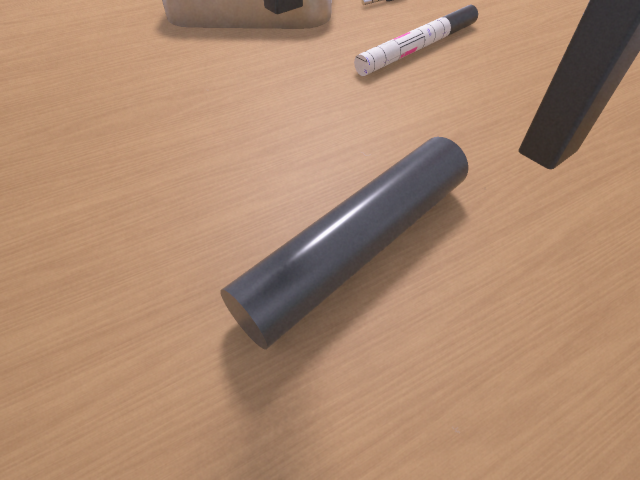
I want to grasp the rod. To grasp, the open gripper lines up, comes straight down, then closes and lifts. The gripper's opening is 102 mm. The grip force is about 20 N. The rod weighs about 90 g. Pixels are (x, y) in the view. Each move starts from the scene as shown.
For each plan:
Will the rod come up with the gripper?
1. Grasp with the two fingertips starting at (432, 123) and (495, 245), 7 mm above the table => No.
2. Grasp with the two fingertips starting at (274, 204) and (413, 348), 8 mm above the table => Yes.
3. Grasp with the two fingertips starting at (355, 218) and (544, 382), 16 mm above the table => No.
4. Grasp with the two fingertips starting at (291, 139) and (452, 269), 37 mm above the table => No.
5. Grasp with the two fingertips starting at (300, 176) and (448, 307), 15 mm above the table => Yes.
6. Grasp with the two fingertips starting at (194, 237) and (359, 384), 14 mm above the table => Yes.
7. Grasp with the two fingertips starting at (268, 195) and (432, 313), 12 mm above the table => Yes.
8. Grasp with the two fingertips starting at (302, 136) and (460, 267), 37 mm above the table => No.
